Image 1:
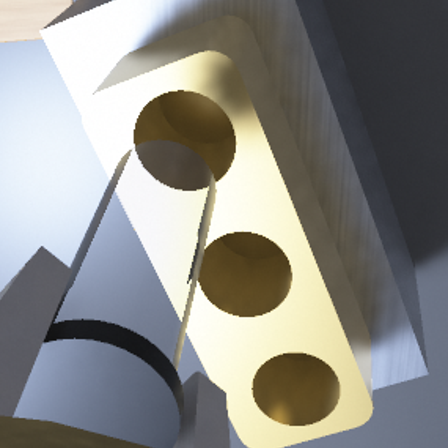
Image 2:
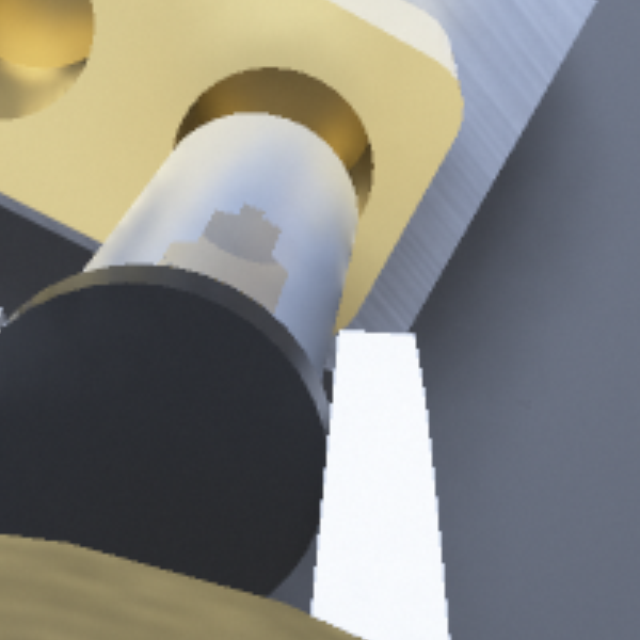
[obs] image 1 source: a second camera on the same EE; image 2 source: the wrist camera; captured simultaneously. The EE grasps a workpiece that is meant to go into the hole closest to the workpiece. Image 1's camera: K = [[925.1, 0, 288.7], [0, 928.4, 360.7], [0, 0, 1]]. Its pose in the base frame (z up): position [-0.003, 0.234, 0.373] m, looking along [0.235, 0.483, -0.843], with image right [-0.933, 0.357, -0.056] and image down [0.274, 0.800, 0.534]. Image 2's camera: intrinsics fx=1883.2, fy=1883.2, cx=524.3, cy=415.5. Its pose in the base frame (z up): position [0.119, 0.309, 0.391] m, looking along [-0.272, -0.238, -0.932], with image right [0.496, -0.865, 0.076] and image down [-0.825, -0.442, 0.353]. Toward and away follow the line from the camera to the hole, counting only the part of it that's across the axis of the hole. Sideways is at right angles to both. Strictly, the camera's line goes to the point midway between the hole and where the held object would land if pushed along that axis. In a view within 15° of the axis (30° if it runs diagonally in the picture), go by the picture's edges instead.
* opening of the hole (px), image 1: (184,142)
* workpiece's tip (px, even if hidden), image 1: (165,187)
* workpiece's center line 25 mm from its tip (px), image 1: (148,239)
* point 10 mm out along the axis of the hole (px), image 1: (178,155)
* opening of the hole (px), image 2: (273,167)
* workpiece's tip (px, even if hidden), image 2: (256,212)
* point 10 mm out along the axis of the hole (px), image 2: (269,185)
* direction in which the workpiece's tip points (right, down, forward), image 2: [-0.03, -0.33, 0.94]
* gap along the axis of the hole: 27.7 mm
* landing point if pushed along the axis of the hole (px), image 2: (268,159)
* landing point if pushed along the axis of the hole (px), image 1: (183,146)
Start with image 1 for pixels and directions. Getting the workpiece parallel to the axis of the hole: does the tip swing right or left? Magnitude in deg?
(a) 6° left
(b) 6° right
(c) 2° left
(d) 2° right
d
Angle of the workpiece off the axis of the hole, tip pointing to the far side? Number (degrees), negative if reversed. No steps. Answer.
-2
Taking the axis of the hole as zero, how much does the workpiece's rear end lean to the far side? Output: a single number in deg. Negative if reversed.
2
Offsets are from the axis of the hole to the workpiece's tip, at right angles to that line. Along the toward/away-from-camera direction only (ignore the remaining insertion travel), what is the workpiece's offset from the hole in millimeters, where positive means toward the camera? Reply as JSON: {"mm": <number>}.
{"mm": -1.2}
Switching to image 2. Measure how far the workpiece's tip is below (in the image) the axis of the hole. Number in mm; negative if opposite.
-1.2
